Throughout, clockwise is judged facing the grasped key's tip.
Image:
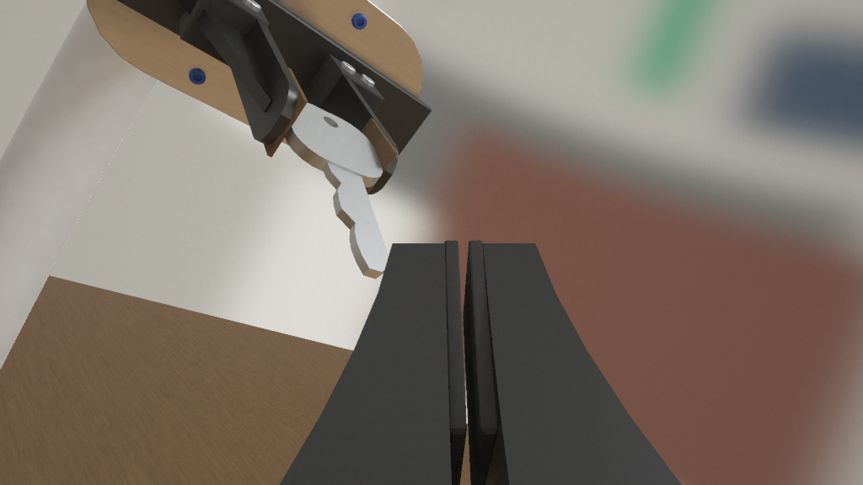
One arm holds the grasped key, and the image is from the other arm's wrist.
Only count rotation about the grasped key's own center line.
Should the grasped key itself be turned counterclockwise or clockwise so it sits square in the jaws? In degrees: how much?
Clockwise, 4°
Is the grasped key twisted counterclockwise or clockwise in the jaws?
Counterclockwise
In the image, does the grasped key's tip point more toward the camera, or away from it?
Toward
